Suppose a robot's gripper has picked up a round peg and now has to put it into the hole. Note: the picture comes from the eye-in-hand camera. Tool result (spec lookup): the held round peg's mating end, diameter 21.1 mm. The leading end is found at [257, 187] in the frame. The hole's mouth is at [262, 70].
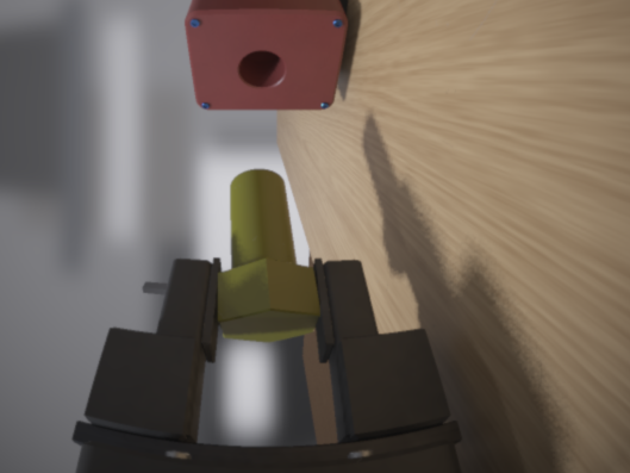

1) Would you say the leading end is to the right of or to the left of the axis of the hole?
Left

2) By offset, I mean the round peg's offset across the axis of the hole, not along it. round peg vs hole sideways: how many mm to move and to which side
2.3 mm, right
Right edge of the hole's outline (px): [285, 70]
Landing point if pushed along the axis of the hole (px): [257, 75]

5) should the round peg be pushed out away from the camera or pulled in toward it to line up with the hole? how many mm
pulled in toward the camera, 3.4 mm
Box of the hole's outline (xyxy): [239, 51, 285, 88]

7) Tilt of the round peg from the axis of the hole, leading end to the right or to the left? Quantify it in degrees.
Left, 3°

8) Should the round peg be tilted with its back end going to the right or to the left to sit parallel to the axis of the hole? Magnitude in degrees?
Left, 3°

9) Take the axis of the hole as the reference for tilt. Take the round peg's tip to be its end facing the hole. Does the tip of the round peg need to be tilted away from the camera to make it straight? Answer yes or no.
no

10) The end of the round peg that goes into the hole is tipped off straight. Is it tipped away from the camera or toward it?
away
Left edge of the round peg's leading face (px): [229, 188]
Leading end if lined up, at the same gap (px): [263, 182]
